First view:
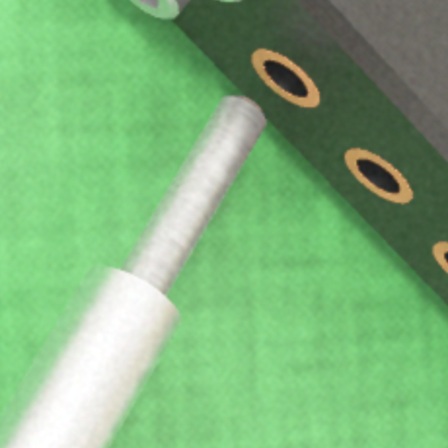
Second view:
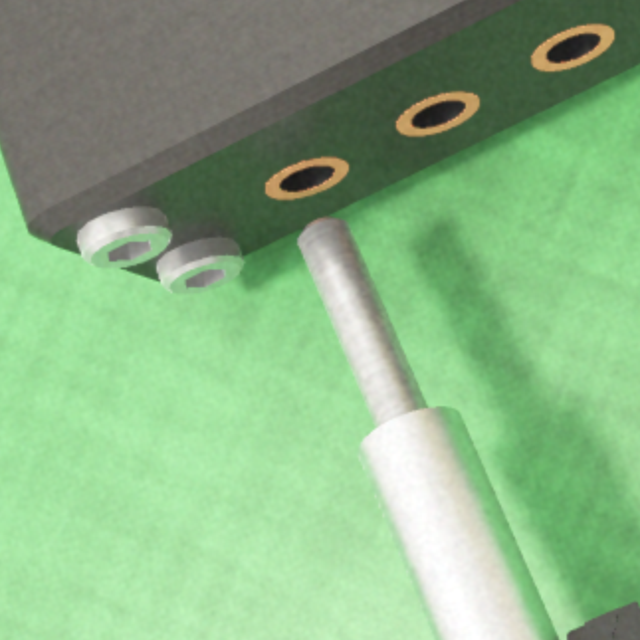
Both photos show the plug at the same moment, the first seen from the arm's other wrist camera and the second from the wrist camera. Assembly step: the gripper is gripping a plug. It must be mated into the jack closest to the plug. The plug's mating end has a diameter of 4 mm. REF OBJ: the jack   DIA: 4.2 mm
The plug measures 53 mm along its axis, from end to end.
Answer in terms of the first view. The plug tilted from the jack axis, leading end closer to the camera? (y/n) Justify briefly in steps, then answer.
If it were straight, the plug would be seen about 68° from end-on
It's seen about 64° from end-on
Its back end leans 68 - 64 = 4° closer to the camera, so its leading end points farther from the camera
Answer: No

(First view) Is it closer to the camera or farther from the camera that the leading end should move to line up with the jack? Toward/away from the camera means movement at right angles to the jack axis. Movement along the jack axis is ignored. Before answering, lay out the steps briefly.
The first view: leading end at (246, 106), jack at (285, 78)
The second view: leading end at (321, 227), jack at (307, 178)
Let g be the gap along the axis, d the offset away from the first view's camera, and s the offset to the right in the first view
s ≈ -1.0 mm
In the first view it looks 3.5 mm out along the axis: 0.92 g + 0.4 d = 3.5
In the second view it looks -0.3 mm across the axis (right is positive): 0.64 d + 0.77 s = -0.3
Solving: g = 3.5 mm, d = 0.7 mm
Answer: Closer

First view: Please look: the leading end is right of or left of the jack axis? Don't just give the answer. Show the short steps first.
Leading end at (246, 106), jack at (285, 78)
Gap along the axis ≈ 3.5 mm
Pushed straight in, it lands at (273, 73)
Its miss has a component of 13.3 px left
Scale that way ≈ 12.99 px/mm
Offset = 13.3 / 12.99 = 1.0 mm
Answer: Left

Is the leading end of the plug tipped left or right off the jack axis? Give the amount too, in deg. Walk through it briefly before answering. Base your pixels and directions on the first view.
Leading end at (246, 106)
30 mm back along its center line: (54, 433)
If it were straight, that would be at (8, 410)
The difference has a component of 49.7 px right
At about 13.94 px/mm, that's 49.7 / 13.94 = 3.6 mm
Its back end leans asin(3.6 / 30) = 7° that way, so its leading end points left
Answer: Left, 7 degrees
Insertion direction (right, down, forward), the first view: [0.57, -0.77, 0.29]
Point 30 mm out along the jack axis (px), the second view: (444, 551)
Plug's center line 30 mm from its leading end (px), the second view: (472, 581)
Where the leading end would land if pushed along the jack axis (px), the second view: (305, 185)
